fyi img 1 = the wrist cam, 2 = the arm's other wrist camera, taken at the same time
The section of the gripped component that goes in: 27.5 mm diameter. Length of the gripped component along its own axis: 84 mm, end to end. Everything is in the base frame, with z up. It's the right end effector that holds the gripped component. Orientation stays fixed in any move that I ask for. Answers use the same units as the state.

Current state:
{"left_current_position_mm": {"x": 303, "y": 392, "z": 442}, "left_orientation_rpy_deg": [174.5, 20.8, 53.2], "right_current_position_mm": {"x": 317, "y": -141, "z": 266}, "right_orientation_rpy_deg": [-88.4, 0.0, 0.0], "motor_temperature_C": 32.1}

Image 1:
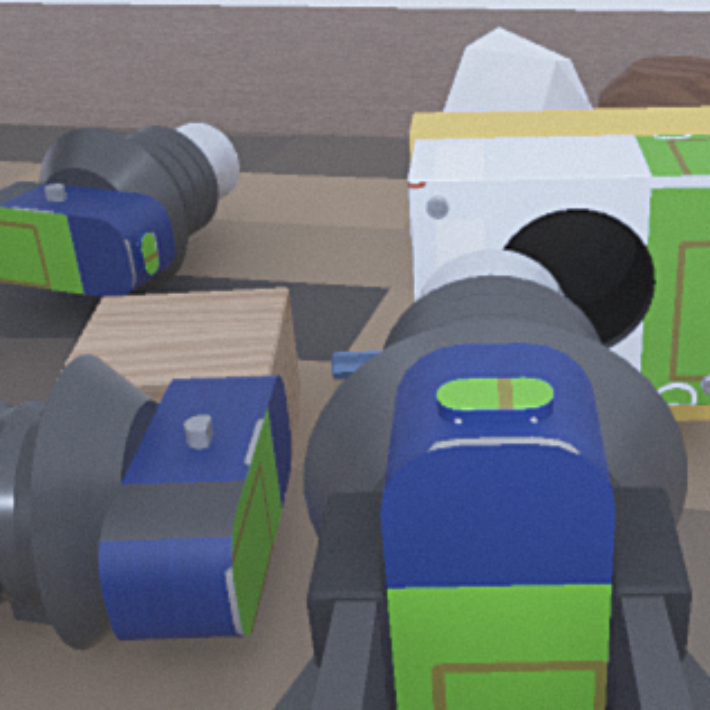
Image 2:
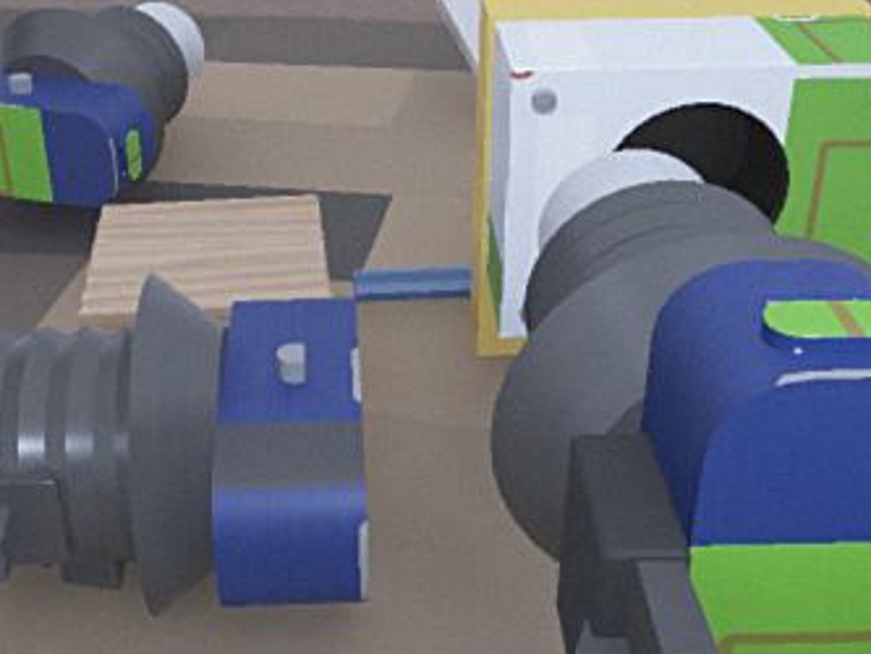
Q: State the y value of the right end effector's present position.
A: -141 mm
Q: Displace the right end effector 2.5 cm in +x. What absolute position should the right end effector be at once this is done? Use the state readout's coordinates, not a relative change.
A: {"x": 342, "y": -141, "z": 266}
